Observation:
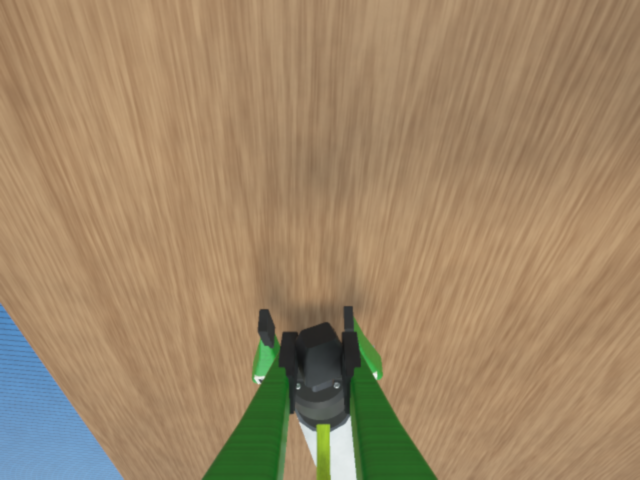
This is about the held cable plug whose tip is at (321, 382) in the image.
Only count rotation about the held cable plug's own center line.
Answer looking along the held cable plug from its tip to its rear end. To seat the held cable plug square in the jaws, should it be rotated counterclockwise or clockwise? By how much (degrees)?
21.4 degrees counterclockwise
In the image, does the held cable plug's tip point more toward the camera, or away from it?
away
